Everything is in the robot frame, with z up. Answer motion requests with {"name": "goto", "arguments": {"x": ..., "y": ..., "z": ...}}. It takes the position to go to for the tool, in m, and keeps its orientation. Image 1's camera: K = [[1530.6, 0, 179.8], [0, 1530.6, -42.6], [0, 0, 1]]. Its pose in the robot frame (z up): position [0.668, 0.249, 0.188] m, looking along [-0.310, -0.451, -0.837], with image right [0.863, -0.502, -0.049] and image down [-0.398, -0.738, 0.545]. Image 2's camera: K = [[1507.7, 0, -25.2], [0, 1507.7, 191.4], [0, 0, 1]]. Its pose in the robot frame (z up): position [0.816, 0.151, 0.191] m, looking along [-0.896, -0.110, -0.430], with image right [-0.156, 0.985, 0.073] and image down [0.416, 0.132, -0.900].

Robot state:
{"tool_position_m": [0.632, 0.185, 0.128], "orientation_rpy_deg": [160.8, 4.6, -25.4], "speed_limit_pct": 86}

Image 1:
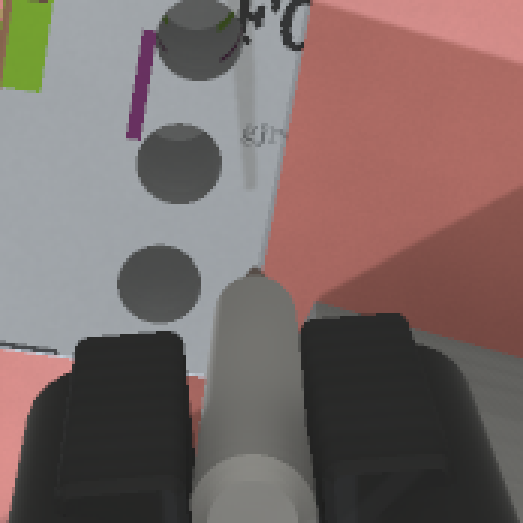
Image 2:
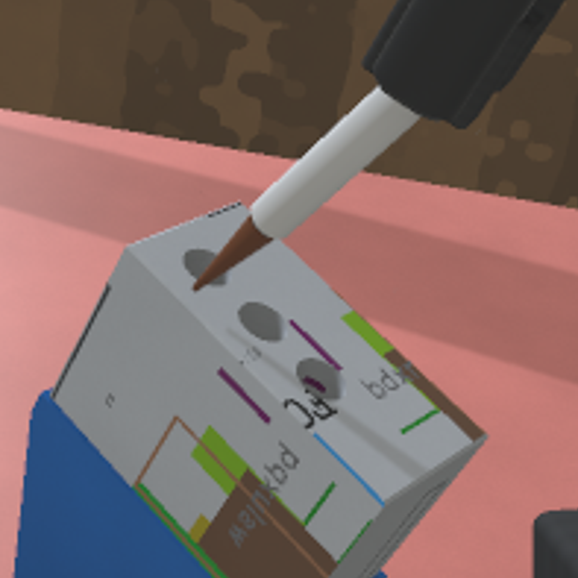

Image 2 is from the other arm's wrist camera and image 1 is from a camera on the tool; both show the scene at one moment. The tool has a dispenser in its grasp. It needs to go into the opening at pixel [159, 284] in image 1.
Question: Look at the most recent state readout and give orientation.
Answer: [160.8, 4.6, -25.4]
